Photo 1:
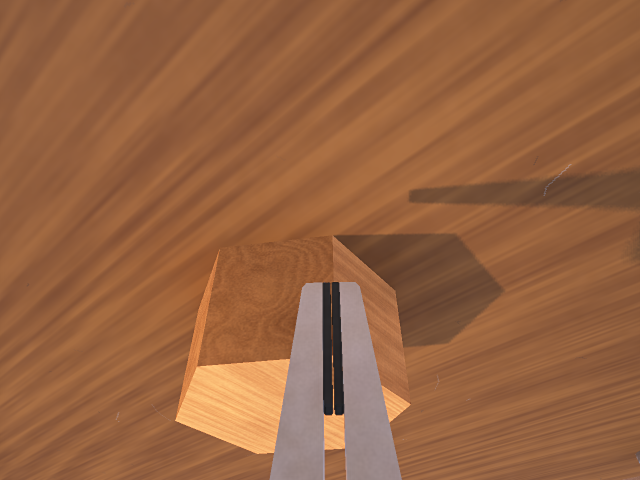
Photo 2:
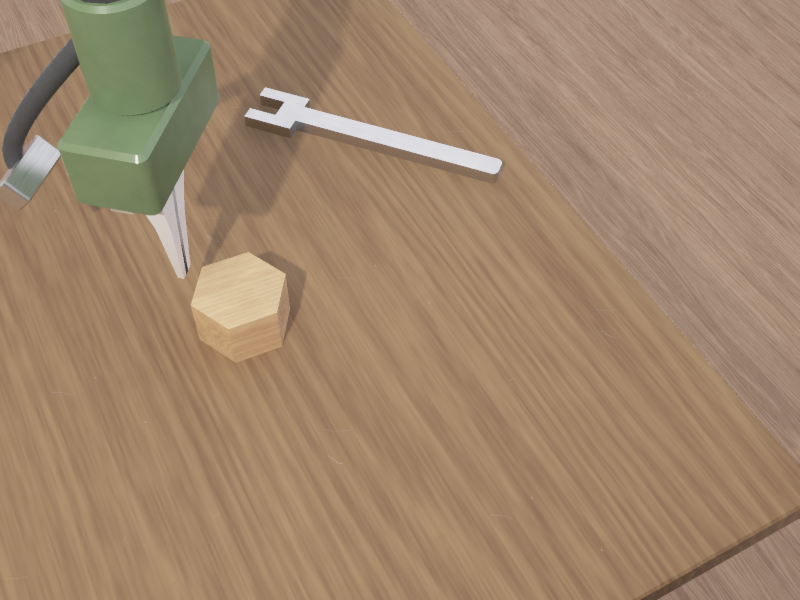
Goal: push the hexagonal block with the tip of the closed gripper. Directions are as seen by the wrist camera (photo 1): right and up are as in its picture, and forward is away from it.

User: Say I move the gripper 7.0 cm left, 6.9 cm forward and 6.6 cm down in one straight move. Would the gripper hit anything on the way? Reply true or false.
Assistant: true

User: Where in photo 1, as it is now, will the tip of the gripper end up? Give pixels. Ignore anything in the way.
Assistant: (152, 436)

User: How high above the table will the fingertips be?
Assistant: 3.4 cm
